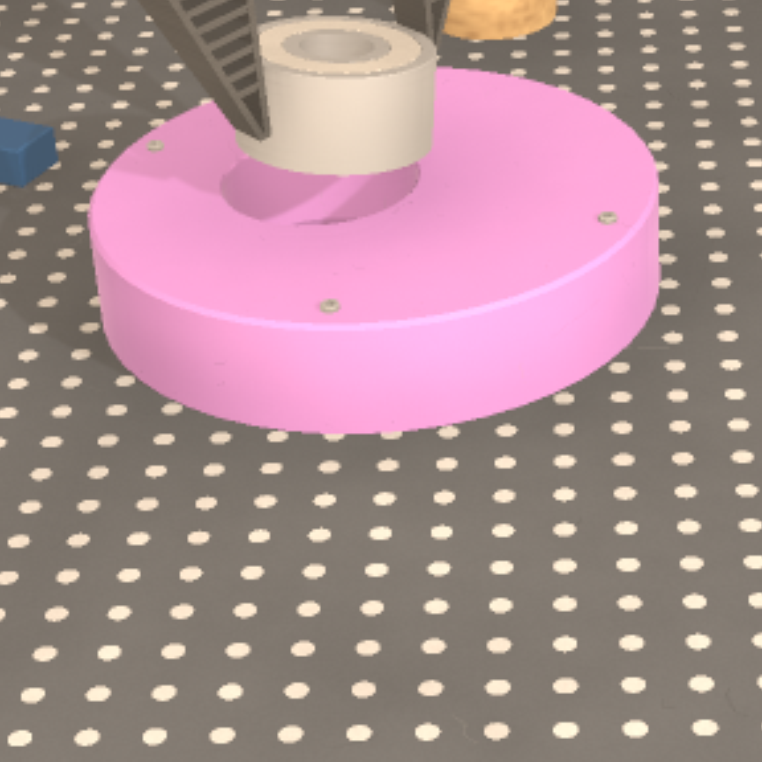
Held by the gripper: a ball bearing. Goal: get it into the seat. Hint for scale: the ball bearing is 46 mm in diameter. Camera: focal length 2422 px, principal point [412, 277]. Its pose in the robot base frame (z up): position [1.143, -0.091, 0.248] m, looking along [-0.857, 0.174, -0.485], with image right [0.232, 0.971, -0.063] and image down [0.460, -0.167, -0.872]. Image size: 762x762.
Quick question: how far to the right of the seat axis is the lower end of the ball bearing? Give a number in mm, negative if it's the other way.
+4.2
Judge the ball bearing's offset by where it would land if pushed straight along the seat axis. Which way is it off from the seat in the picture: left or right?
Right
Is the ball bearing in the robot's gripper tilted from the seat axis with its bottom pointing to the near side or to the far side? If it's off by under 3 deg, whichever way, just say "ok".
near side
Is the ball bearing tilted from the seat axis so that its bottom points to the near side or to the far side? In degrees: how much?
near side, 5.0 deg
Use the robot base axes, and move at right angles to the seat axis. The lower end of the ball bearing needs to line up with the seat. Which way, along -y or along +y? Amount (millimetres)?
-y, 3.2 mm
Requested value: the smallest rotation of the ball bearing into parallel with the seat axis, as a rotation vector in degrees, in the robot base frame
[7, 4, 0]
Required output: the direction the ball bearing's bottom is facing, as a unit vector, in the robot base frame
[0.07, -0.12, -0.99]
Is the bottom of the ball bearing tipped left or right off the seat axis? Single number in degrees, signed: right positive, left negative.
-6.3
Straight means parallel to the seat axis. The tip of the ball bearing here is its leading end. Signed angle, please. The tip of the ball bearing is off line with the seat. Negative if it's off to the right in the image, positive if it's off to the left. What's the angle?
6.3°
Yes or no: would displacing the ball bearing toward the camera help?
No
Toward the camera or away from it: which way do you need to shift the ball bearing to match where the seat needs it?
Away
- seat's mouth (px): [319, 178]
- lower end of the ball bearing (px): [334, 139]
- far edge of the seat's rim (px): [316, 136]
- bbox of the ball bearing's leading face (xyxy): [235, 106, 431, 175]
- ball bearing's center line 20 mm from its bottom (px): [336, 58]
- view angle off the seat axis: 63.5 deg
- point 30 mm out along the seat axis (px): [309, 62]
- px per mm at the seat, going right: 4.2
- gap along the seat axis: 12.4 mm
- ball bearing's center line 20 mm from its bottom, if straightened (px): [327, 61]
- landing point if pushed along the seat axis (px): [338, 186]
